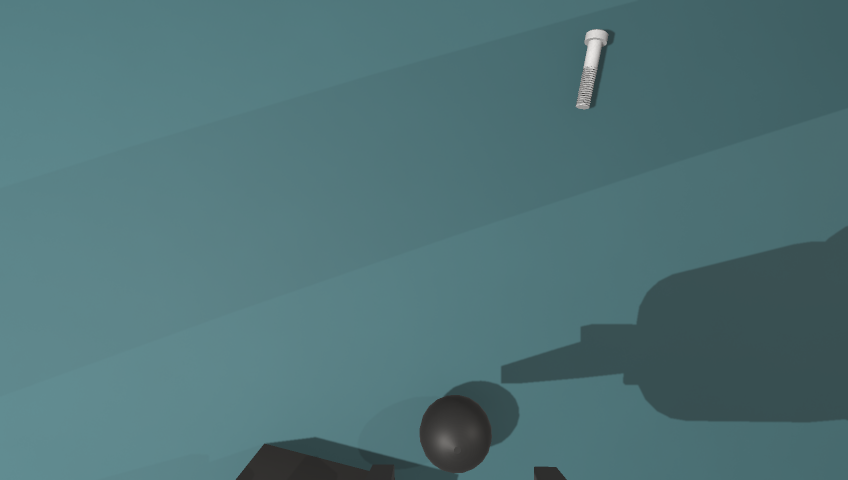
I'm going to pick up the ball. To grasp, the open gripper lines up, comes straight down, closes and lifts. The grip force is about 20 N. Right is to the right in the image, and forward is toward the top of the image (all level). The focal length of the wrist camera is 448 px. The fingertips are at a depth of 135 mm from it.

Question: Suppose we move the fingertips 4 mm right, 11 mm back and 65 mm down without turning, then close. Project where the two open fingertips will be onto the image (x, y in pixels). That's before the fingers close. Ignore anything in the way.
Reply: (415, 419) and (509, 420)

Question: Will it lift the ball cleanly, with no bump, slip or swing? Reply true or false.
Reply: true

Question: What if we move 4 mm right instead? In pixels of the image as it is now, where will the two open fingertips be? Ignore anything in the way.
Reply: (408, 474) and (547, 476)

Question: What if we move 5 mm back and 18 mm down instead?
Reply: (398, 460) and (521, 462)

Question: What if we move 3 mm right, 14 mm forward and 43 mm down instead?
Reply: (410, 381) and (516, 382)

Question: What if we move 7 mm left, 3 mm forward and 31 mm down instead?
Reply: (381, 421) and (494, 422)

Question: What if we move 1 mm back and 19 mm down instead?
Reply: (398, 445) and (521, 447)
